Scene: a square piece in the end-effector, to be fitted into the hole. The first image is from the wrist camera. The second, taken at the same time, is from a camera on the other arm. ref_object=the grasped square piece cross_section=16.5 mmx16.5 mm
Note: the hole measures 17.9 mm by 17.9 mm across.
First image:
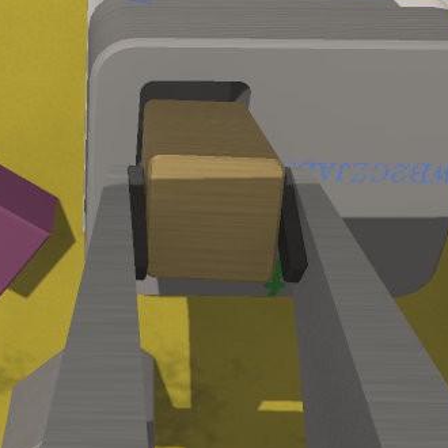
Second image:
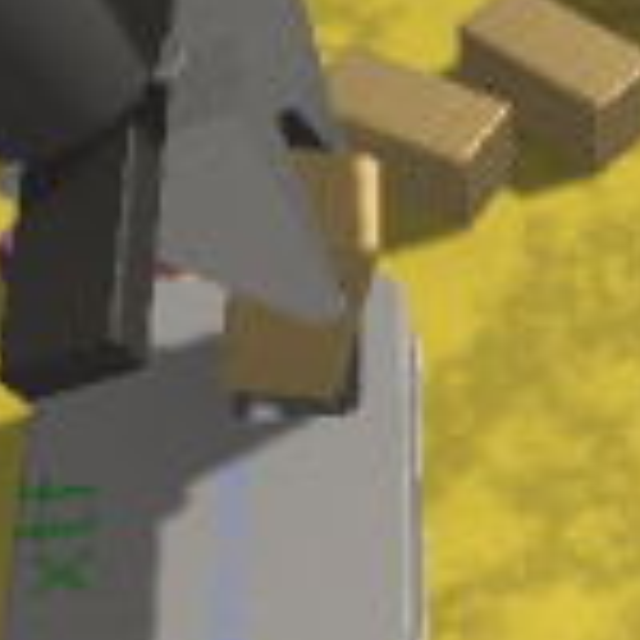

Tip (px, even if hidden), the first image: (192, 149)
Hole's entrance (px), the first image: (191, 129)
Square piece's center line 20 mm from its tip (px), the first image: (203, 189)
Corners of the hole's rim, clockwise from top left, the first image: (140, 80), (252, 81), (238, 174), (134, 173)
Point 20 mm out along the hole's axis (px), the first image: (208, 199)
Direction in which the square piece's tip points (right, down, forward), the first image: [0.08, -0.29, 0.95]
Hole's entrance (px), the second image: (297, 364)
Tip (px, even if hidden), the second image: (282, 349)
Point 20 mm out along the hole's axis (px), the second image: (277, 281)
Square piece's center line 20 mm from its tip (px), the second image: (303, 257)
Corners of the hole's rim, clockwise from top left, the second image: (237, 316), (360, 309), (360, 413), (232, 420)
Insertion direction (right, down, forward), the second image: [0.01, 0.54, 0.84]
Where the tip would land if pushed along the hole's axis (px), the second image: (285, 364)
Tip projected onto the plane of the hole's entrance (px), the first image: (190, 137)
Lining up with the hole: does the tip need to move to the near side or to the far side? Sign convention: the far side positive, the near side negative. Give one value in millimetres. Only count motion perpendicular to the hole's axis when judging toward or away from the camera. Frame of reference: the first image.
-1.6
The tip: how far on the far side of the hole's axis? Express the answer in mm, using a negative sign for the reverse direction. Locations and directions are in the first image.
1.6
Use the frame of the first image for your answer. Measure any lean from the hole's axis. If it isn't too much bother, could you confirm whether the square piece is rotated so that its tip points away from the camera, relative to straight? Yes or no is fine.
Yes
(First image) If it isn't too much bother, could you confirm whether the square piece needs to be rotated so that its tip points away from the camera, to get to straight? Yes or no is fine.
No
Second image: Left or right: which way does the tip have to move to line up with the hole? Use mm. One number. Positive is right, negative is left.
1.6
